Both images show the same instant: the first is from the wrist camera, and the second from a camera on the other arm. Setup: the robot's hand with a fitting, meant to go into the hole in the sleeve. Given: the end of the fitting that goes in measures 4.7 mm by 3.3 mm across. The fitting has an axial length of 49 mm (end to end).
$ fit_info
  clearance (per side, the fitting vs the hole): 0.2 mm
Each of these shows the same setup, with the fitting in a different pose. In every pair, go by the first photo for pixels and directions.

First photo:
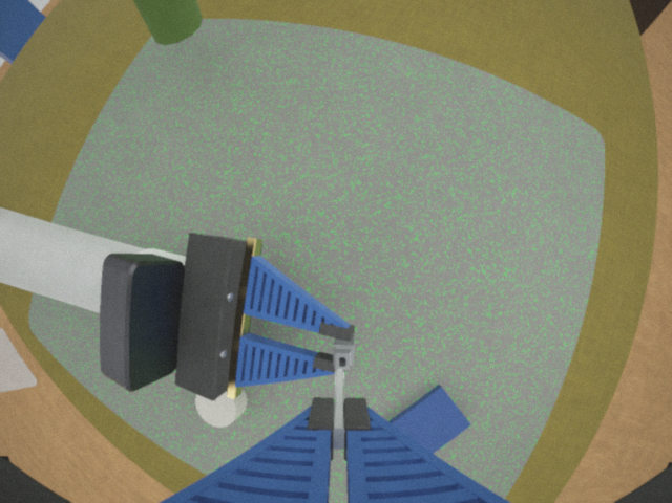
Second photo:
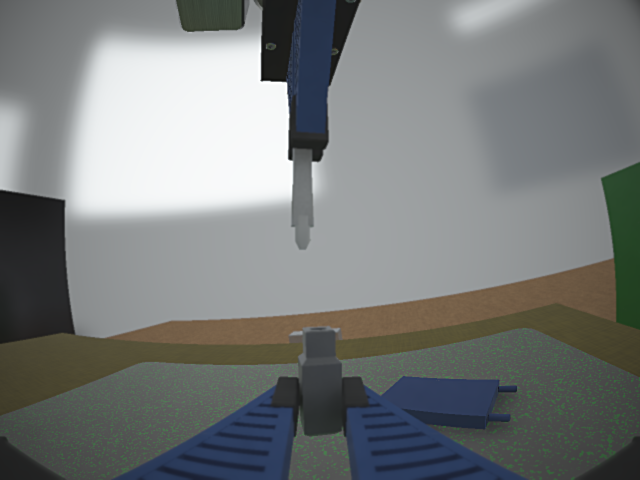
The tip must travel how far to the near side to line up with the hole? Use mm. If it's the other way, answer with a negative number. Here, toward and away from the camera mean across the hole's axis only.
-4
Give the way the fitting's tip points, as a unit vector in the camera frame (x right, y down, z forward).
[0.01, 0.01, 1.00]
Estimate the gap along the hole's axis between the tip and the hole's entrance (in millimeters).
24 mm

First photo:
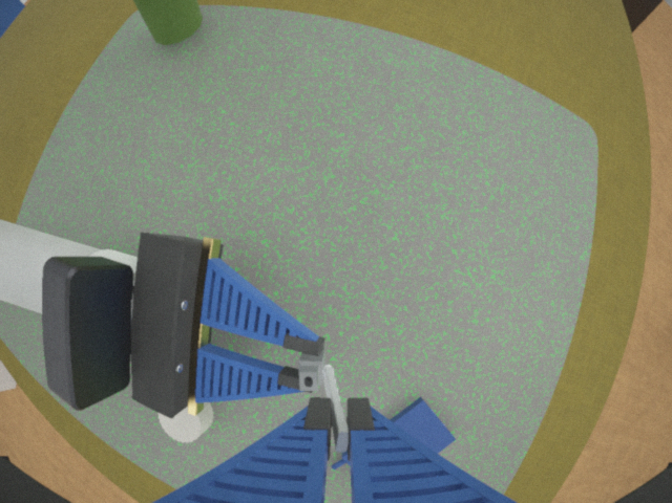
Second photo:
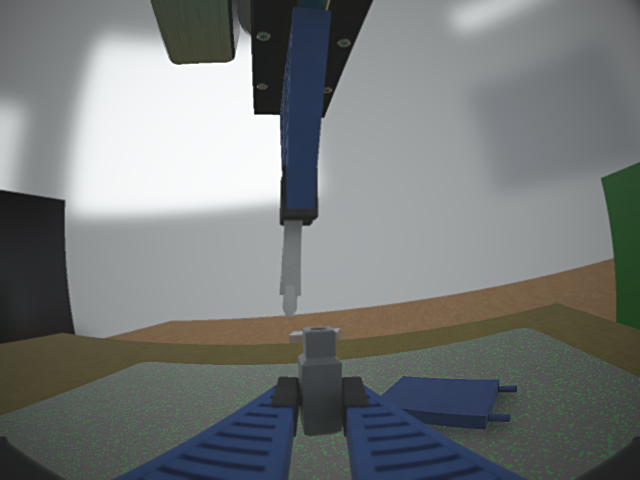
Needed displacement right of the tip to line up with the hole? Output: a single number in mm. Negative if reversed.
-6
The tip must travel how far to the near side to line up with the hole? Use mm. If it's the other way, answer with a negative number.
-9
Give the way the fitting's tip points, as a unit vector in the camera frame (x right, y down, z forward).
[-0.11, -0.06, 0.99]
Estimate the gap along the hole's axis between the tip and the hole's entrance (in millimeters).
3 mm

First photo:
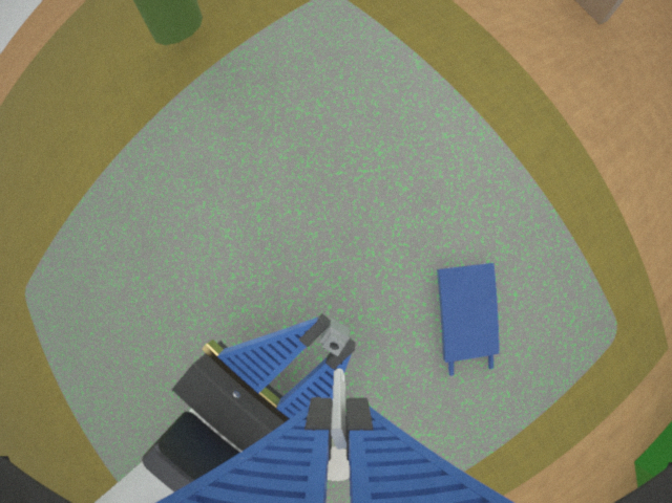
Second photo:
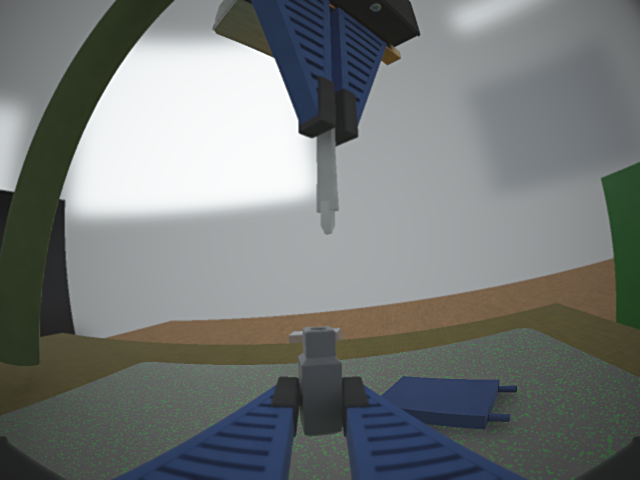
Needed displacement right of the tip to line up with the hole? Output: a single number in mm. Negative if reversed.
-3
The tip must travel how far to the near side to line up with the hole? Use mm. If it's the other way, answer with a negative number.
2
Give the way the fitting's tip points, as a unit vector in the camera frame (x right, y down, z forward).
[0.01, 0.01, 1.00]
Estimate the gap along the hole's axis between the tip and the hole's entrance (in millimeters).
29 mm

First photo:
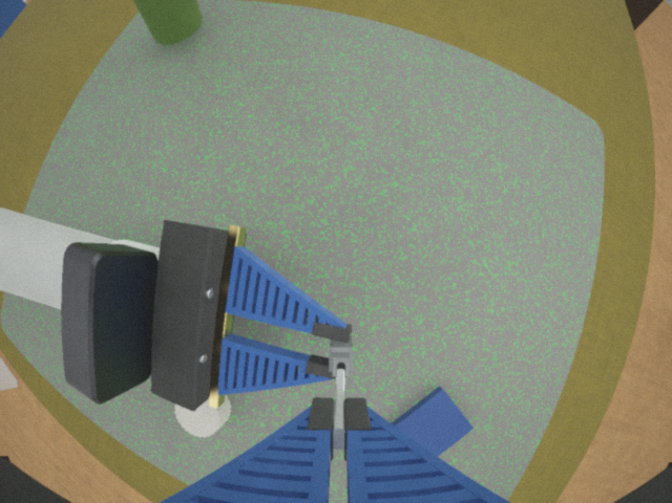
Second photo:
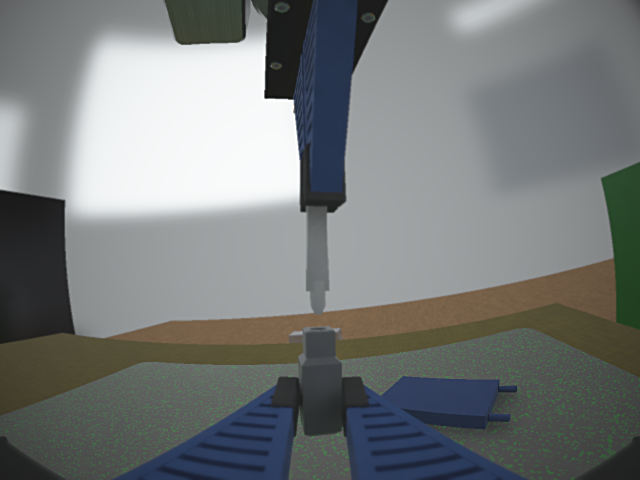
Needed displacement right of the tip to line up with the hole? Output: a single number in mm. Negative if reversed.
0
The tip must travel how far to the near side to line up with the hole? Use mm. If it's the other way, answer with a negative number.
0
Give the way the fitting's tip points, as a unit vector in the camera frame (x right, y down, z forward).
[0.02, 0.01, 1.00]
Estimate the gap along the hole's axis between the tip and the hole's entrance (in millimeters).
5 mm

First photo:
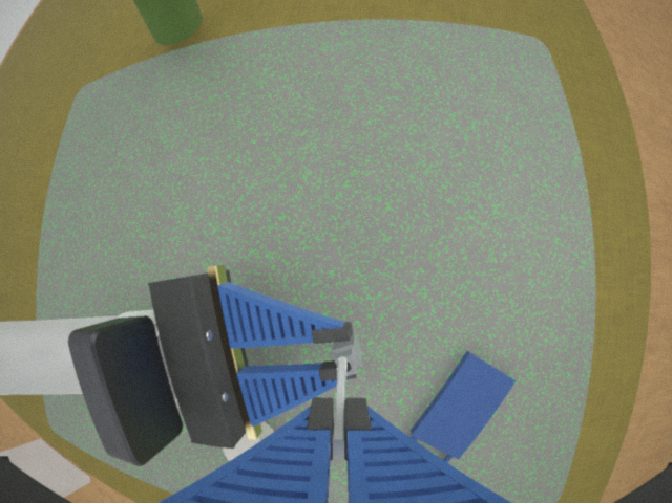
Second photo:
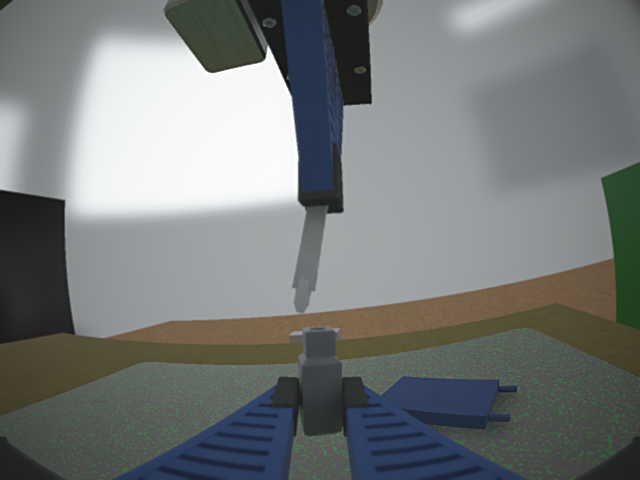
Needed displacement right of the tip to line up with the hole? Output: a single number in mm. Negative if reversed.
2
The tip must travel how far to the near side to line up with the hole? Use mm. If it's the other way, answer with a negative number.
-5
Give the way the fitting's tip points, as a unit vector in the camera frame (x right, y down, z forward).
[0.04, -0.18, 0.98]
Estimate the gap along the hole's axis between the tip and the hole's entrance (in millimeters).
5 mm

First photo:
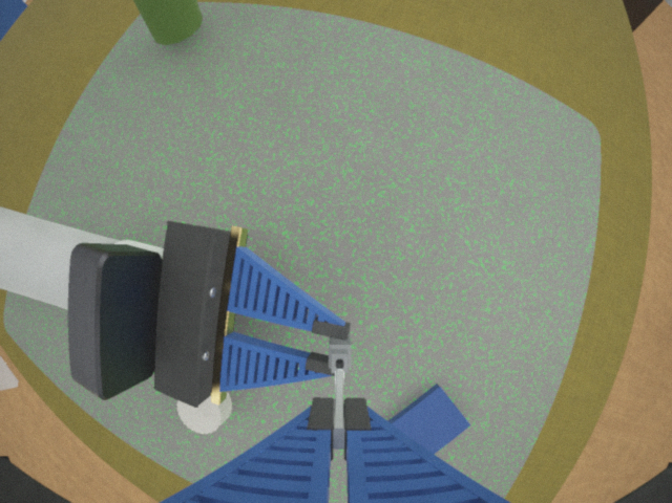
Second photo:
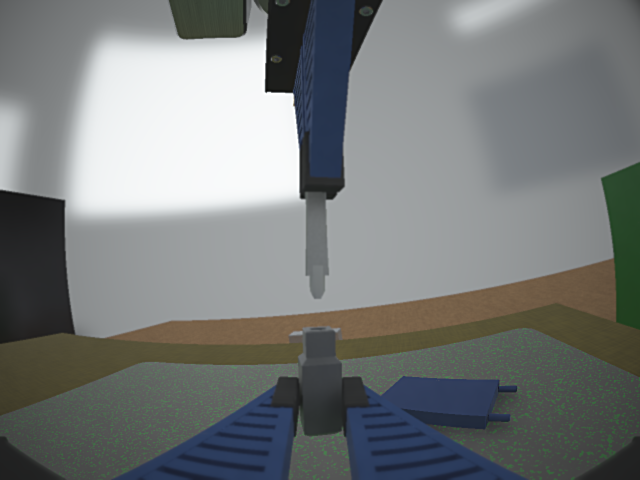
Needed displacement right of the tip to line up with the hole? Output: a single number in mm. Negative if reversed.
0
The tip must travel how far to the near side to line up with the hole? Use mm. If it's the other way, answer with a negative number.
0
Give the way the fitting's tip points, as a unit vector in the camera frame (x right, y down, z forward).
[0.01, 0.01, 1.00]
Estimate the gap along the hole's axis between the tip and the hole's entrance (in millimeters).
9 mm
